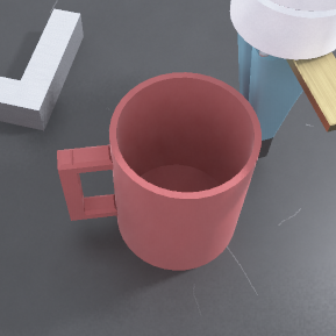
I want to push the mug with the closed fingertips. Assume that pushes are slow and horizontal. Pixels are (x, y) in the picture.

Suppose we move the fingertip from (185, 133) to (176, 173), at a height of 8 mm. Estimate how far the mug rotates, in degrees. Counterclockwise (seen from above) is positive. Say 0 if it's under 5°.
0
